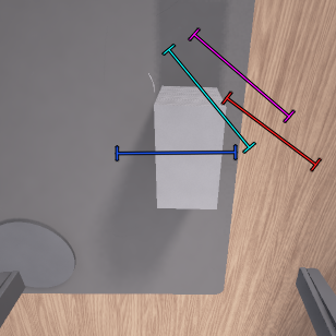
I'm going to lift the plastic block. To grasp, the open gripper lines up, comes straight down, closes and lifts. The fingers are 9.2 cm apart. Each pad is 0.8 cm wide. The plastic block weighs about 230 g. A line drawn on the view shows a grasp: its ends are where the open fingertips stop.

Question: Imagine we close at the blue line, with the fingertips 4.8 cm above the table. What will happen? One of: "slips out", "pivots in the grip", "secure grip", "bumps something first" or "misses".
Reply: secure grip
